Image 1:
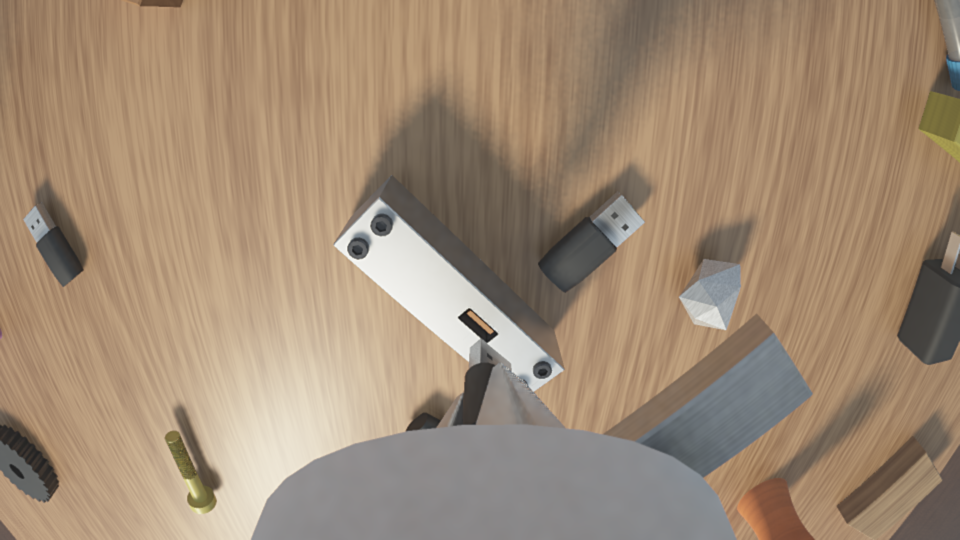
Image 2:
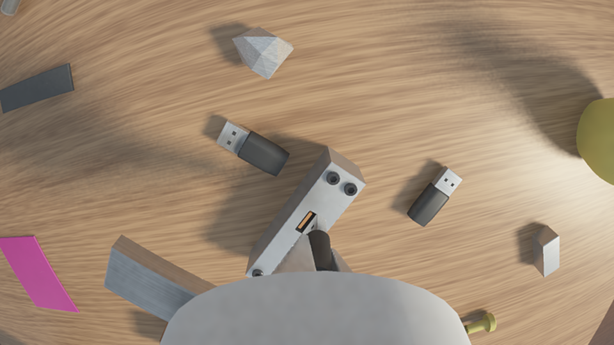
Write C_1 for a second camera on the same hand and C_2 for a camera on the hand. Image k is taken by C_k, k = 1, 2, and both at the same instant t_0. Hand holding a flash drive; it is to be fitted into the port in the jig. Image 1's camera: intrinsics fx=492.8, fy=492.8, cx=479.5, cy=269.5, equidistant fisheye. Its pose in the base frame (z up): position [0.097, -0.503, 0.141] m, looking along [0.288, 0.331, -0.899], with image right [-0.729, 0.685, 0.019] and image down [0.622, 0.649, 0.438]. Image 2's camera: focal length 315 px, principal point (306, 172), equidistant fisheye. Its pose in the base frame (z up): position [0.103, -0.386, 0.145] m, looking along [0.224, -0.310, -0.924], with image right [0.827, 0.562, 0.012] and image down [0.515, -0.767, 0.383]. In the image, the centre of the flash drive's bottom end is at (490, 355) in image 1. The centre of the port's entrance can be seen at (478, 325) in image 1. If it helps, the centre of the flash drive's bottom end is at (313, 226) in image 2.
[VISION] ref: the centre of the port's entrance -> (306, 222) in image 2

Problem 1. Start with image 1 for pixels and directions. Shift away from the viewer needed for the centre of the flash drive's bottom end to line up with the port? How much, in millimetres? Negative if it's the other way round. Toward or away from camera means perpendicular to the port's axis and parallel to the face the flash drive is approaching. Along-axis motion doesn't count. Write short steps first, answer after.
Image 1: tip at (490, 355), port at (478, 325)
Image 2: tip at (313, 226), port at (306, 222)
Let g be the gap along the axis, d the offset away from image 1's camera, and s the offset to the right in image 1
s ≈ 3.1 mm
In image 1 it looks 8.2 mm out along the axis: 0.54 g + 0.84 d - 0.02 s = 8.2
In image 2 it looks 1.6 mm out along the axis: 0.52 g - 0.21 d - 0.83 s = 1.6
Solving: g = 9.5 mm, d = 3.7 mm
=> -3.7
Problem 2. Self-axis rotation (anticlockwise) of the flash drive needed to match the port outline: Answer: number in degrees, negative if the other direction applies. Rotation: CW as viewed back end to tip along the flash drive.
-2
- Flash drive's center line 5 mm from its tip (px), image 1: (490, 366)
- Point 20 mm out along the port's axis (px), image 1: (479, 368)
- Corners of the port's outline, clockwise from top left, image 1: (456, 317), (469, 306), (499, 333), (486, 343)
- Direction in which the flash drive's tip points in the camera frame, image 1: [0.01, -0.41, 0.91]
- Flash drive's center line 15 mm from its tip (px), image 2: (314, 247)
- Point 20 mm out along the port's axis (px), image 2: (307, 248)
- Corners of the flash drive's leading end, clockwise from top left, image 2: (316, 213), (325, 218), (310, 237), (301, 233)
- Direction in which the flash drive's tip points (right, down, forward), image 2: [0.01, -0.41, 0.91]
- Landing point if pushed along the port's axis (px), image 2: (313, 215)
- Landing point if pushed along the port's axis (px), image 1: (489, 336)
